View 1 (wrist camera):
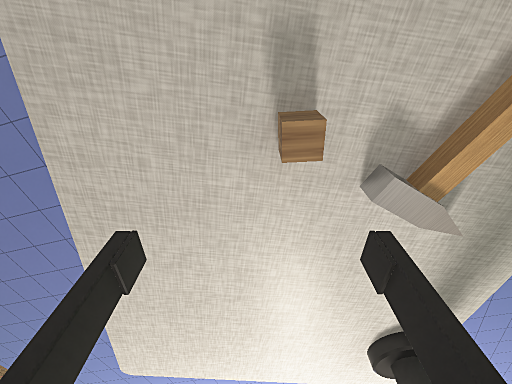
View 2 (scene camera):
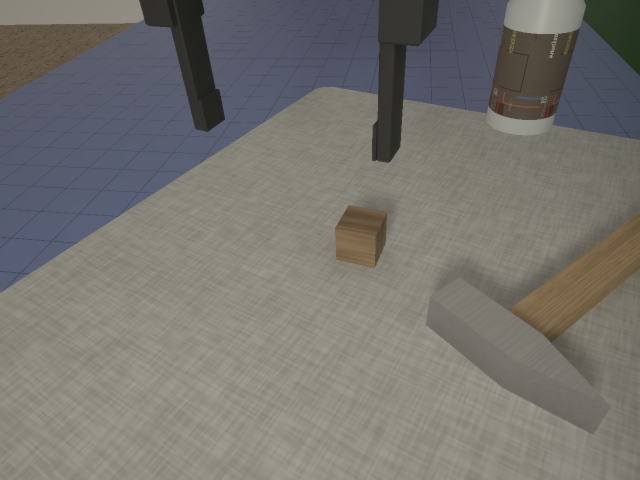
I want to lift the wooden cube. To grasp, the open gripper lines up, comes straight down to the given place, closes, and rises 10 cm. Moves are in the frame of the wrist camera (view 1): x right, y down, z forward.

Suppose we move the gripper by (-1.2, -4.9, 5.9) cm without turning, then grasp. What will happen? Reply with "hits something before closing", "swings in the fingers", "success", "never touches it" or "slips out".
hits something before closing

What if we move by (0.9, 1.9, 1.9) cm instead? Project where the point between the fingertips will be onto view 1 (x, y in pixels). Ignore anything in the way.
(271, 273)

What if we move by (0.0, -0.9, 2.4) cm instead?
(254, 218)

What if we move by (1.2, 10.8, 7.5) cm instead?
(271, 365)

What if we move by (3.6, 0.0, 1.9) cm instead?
(322, 236)

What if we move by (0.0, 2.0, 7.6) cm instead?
(254, 249)

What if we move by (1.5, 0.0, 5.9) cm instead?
(275, 225)

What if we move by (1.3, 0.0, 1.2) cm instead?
(280, 239)

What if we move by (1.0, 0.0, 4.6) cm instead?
(270, 228)
